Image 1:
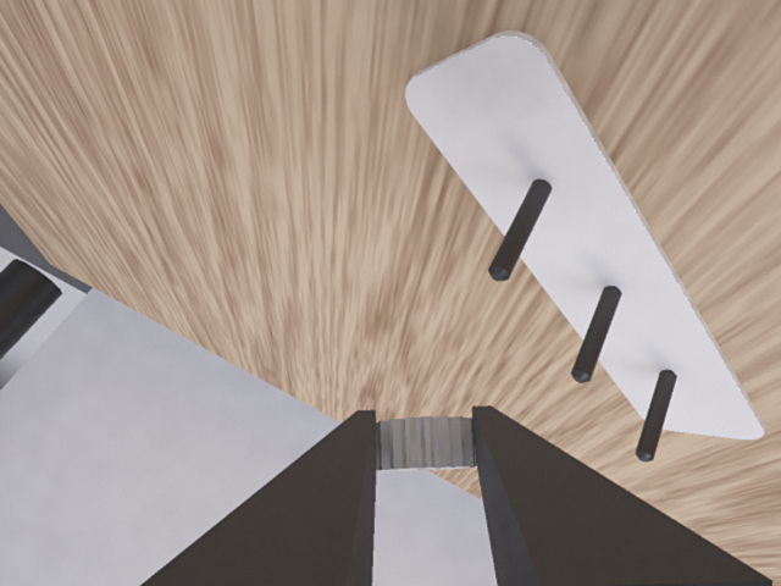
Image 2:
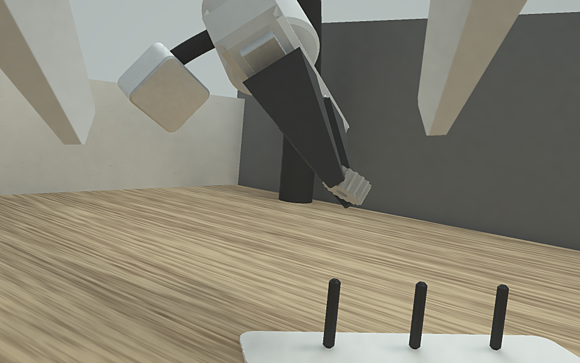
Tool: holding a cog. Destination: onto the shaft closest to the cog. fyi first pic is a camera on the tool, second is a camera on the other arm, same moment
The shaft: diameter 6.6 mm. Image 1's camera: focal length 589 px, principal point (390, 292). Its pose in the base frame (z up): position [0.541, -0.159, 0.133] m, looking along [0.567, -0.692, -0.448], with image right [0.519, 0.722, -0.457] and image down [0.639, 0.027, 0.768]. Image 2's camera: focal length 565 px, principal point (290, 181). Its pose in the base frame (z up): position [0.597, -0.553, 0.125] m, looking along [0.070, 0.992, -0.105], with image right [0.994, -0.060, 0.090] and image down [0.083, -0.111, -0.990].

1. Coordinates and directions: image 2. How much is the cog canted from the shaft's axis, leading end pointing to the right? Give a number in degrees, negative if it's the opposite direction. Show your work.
Leading end at (341, 193)
10 mm back along its center line: (350, 178)
If it were straight, that would be at (343, 175)
The difference has a component of 7.4 px to the right
At about 1.86 px/mm, that's 7.4 / 1.86 = 4.0 mm
Its rear end leans asin(4.0 / 10) = 24° that way, so its leading end points to the left
So: -24

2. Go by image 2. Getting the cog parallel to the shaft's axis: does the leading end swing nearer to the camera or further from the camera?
Further

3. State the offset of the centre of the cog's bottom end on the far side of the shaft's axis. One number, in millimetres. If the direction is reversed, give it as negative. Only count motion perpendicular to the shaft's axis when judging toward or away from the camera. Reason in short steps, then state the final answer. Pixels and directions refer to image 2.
Image 2: leading end at (341, 193), shaft at (335, 279)
Image 1: leading end at (424, 421), shaft at (496, 277)
Let g be the gap along the axis, d the offset away from image 2's camera, and s the offset to the right in image 2
s ≈ -1.1 mm
In image 2 it looks 45.8 mm out along the axis: 0.96 g + 0.26 d = 45.8
In image 1 it looks -0.2 mm across the axis (right is positive): 0.85 d + 0.52 s = -0.2
Solving: g = 47.6 mm, d = 0.4 mm
So: 0.4
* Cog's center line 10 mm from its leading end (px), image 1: (426, 464)
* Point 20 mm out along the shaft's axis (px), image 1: (468, 334)
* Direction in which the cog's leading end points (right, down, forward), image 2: [-0.51, 0.84, -0.20]
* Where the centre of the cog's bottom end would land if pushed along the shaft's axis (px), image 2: (333, 278)
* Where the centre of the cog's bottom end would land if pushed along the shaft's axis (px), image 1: (497, 275)
